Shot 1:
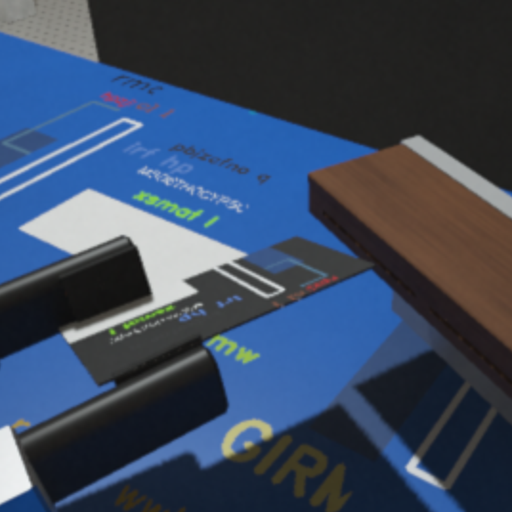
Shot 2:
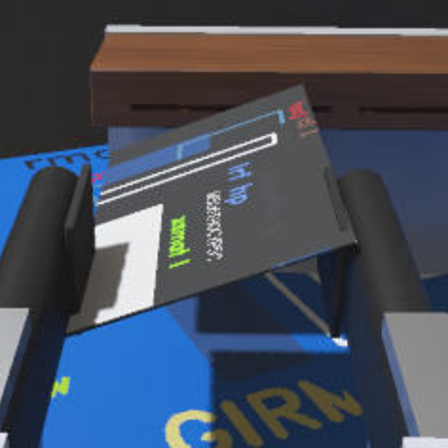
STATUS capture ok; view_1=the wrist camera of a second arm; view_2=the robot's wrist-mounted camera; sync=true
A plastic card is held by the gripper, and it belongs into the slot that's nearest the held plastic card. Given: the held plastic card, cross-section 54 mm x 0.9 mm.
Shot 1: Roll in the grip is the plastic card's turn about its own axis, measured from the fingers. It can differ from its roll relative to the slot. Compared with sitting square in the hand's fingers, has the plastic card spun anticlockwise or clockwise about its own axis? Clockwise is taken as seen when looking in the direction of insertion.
anticlockwise
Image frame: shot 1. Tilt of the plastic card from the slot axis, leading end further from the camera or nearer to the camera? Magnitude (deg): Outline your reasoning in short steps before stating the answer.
If it were straight, the plastic card would be seen about 65° from end-on
It's seen about 66° from end-on
Its rear end leans 66 - 65 = 1° further from the camera, so its leading end points nearer to the camera
=> 1 degree nearer
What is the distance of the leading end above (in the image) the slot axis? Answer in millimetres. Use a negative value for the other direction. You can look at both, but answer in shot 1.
+4.1
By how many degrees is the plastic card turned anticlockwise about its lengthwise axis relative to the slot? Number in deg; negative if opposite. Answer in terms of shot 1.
+21
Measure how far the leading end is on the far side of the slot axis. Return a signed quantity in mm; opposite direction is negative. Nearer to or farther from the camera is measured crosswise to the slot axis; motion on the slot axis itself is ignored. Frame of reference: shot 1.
+5.5
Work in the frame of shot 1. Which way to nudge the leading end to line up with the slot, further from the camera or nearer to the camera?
nearer
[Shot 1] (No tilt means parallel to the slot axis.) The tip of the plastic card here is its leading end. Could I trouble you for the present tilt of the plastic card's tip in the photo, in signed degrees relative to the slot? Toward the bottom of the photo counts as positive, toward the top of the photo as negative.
-2°
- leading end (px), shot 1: (333, 249)
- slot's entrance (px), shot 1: (365, 250)
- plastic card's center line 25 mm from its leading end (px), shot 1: (267, 276)
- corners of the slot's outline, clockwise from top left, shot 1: (323, 210), (414, 292), (414, 297), (323, 215)
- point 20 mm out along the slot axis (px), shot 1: (313, 270)
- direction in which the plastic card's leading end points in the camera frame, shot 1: [0.82, -0.34, 0.46]
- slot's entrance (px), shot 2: (230, 108)
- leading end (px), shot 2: (205, 119)
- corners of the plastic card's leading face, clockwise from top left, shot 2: (116, 149), (297, 85), (298, 88), (117, 152)
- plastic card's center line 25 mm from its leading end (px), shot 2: (206, 155)
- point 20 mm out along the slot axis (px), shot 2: (232, 132)
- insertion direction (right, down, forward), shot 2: [0.01, -0.36, 0.93]
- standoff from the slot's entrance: 8.4 mm
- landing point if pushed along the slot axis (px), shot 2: (206, 109)
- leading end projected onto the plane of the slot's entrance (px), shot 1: (354, 242)
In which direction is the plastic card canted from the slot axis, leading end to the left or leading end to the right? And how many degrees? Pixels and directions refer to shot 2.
0 degrees
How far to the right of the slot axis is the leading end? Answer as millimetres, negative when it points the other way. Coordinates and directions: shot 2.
-6.8
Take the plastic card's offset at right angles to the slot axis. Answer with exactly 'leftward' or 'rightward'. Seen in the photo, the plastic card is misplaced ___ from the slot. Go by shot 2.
leftward
